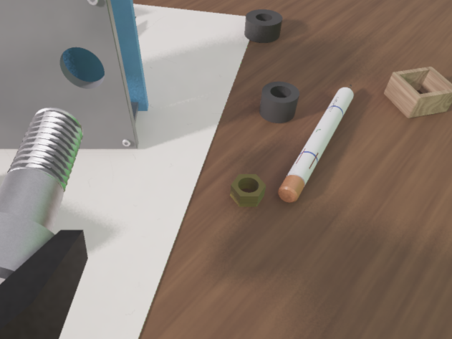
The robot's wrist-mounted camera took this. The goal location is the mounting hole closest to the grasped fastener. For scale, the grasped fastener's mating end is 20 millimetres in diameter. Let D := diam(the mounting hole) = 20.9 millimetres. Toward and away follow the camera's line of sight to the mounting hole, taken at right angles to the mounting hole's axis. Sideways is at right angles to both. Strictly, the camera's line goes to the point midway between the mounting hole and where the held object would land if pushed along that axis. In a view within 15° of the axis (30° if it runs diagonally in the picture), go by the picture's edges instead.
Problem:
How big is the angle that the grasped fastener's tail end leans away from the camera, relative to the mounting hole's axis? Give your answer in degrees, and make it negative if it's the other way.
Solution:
0

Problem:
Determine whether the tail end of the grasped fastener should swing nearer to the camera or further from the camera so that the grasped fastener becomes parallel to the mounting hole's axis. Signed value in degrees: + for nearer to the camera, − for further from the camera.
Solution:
0

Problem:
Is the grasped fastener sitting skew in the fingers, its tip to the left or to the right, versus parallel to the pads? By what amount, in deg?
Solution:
0 degrees
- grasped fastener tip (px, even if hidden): [59, 127]
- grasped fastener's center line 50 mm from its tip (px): [21, 222]
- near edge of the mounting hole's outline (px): [89, 50]
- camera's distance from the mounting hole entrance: 19.9 cm
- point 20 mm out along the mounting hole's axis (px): [73, 92]
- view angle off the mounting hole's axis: 34 degrees
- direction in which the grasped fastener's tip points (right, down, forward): [0.01, -0.81, 0.59]
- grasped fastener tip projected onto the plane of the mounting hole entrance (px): [81, 69]
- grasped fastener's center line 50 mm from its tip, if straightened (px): [22, 223]
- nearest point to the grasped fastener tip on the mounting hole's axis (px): [60, 126]
